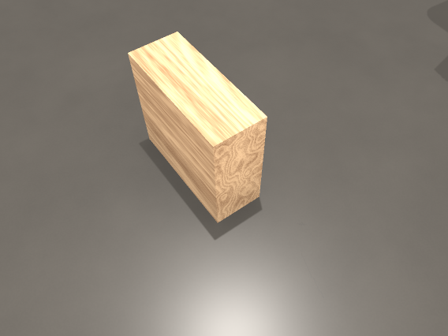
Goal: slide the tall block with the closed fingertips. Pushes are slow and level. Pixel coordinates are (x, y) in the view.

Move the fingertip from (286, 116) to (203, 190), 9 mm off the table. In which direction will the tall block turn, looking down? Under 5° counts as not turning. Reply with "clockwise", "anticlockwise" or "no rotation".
clockwise
